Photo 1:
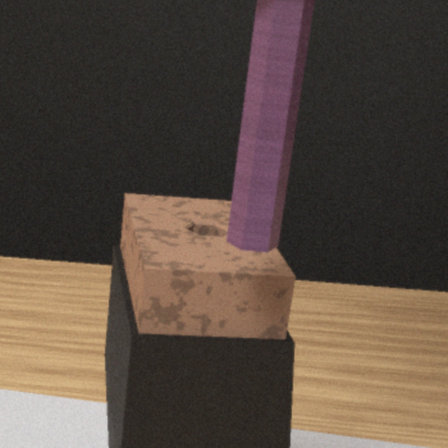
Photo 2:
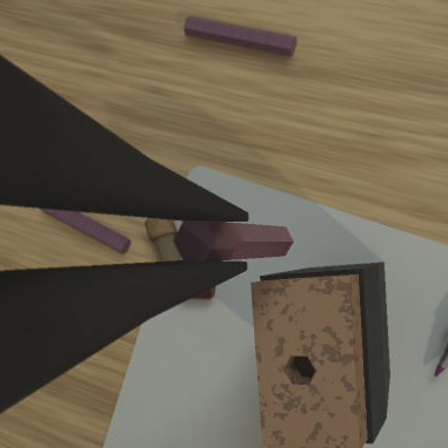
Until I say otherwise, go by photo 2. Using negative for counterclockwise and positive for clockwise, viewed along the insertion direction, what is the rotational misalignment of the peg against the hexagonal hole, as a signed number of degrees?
+6°
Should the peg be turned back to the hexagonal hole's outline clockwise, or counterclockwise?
counterclockwise
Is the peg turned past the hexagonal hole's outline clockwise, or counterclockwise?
clockwise
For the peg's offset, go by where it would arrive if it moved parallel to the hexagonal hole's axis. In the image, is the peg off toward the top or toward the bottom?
Top
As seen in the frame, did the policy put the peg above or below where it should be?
Above
